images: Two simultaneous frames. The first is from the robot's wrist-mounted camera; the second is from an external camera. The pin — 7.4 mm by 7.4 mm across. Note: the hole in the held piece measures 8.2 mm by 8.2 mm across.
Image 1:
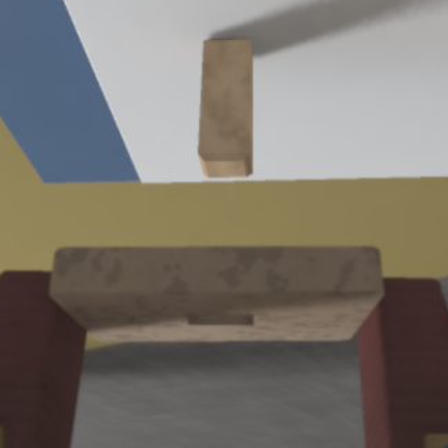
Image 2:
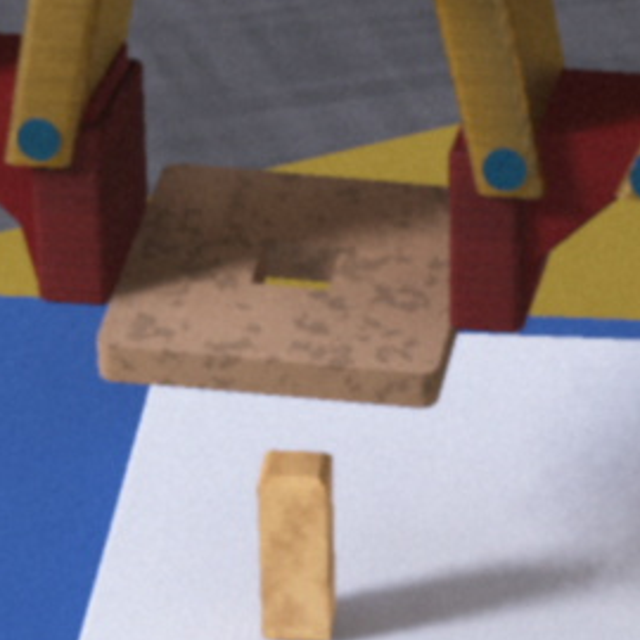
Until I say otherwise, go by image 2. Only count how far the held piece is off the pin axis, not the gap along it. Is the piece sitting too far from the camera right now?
Yes
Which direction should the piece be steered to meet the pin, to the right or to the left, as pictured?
It should be steered to the left.
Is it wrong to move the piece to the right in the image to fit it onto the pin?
Yes
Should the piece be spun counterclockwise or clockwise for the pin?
Counterclockwise
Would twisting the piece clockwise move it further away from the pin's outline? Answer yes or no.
Yes
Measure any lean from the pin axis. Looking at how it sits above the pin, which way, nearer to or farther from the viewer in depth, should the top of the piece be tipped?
Away from the viewer
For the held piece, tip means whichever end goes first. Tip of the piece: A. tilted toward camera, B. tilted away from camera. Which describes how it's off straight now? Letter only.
B
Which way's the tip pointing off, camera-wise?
Away from the camera.
